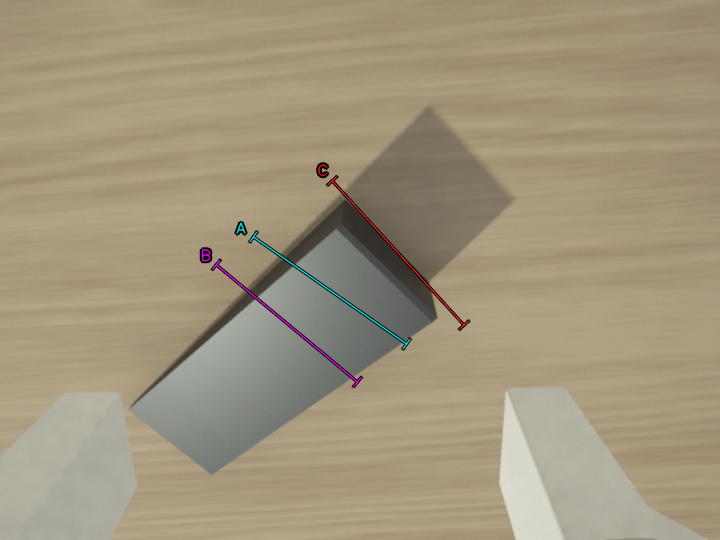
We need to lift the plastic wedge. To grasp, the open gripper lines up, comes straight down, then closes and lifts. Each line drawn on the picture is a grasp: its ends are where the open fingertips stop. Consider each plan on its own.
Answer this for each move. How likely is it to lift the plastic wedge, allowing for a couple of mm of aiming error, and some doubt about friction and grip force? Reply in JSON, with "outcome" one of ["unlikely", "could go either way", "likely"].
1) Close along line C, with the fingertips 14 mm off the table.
{"outcome": "likely"}
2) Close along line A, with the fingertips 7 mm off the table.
{"outcome": "likely"}
